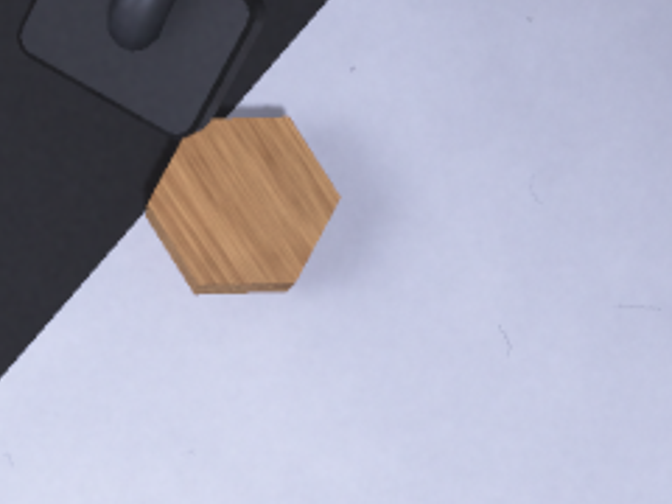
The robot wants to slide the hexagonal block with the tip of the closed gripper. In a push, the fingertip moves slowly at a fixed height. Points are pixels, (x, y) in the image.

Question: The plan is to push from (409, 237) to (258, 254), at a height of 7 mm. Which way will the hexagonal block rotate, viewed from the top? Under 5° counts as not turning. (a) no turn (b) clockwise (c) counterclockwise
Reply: b
